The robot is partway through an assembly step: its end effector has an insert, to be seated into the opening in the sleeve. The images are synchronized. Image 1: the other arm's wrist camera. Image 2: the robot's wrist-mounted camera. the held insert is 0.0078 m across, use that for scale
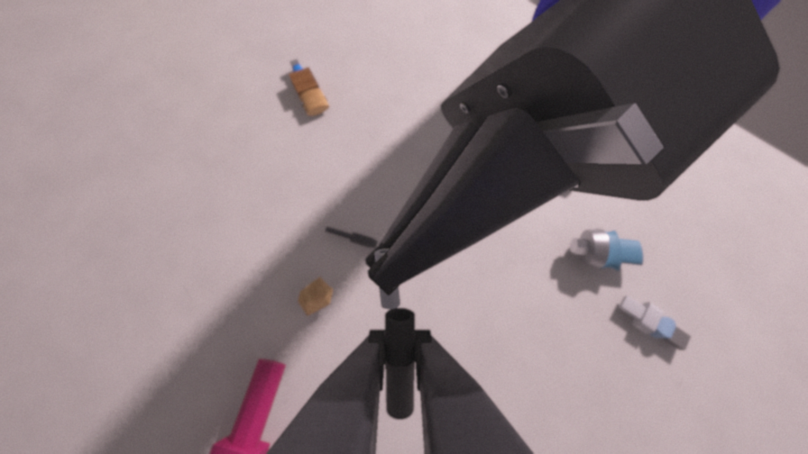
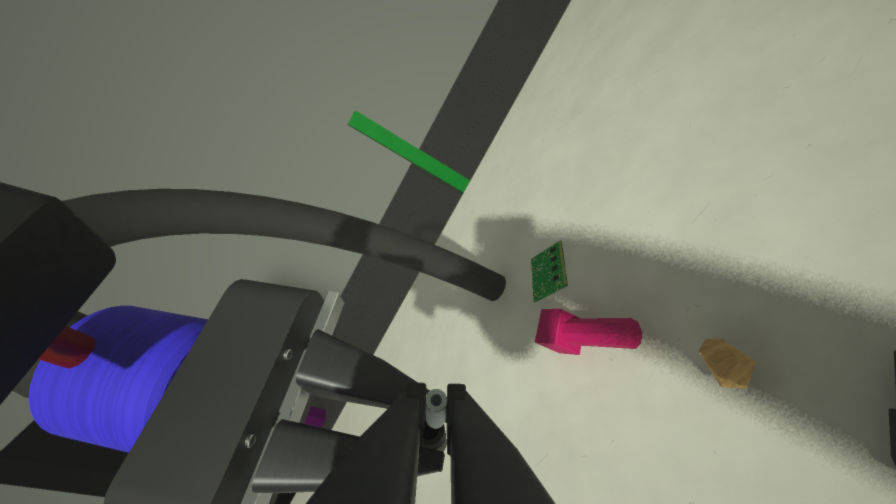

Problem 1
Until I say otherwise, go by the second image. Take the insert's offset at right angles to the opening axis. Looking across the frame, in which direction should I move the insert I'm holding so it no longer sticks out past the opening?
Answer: To the left.

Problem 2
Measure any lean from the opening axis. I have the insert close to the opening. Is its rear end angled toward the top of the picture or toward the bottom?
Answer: Top

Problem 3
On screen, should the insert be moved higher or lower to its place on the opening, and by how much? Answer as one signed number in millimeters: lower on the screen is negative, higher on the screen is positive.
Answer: -3.2 mm

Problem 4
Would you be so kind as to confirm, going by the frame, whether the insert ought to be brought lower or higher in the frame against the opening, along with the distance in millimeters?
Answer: Lower, 3.2 mm

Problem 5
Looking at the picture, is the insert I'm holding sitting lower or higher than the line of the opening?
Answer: higher

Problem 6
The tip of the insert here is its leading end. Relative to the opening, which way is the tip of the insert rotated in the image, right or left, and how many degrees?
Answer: Left, 3 degrees

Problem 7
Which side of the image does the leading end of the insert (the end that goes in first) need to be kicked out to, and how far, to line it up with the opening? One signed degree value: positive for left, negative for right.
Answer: -3°

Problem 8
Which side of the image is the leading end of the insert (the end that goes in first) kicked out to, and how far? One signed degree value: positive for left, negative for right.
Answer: 3°
